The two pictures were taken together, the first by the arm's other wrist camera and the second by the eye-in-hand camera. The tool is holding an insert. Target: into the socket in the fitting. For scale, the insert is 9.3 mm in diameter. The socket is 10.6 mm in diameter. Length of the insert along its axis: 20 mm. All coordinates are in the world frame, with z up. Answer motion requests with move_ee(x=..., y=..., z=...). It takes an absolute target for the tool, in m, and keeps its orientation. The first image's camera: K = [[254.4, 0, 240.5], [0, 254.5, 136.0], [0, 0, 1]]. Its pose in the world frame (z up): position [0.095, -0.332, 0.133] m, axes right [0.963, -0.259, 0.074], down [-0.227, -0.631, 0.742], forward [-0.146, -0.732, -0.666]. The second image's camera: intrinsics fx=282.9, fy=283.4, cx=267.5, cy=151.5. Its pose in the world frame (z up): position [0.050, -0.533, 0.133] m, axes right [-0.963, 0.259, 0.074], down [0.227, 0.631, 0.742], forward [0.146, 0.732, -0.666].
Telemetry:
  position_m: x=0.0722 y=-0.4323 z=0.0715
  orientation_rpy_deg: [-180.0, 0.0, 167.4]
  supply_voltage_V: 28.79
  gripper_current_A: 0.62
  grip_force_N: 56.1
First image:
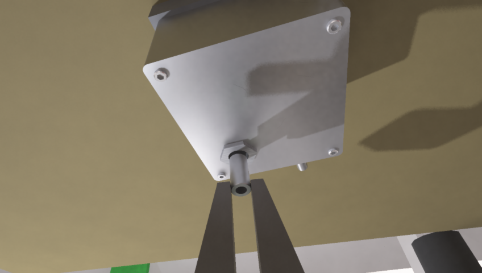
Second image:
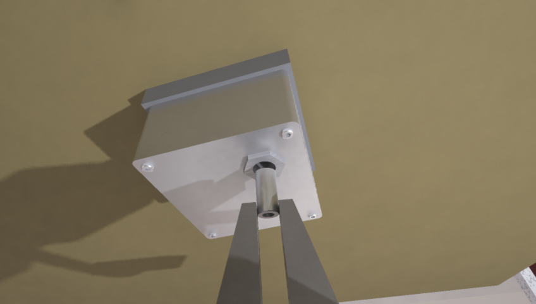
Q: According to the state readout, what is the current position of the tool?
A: x=0.0722 y=-0.4323 z=0.0715
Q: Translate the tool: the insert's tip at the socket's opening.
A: move_ee(x=0.0726, y=-0.4323, z=0.0692)
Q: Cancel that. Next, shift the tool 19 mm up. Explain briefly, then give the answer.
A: Now at x=0.0722 y=-0.4323 z=0.0715
Move by x=0.0000 y=0.0000 z=0.0190
x: 0.0722 + 0.0000 = 0.0722
y: -0.4323 + 0.0000 = -0.4323
z: 0.0715 + 0.0190 = 0.0905
Final answer: move_ee(x=0.0722, y=-0.4323, z=0.0905)
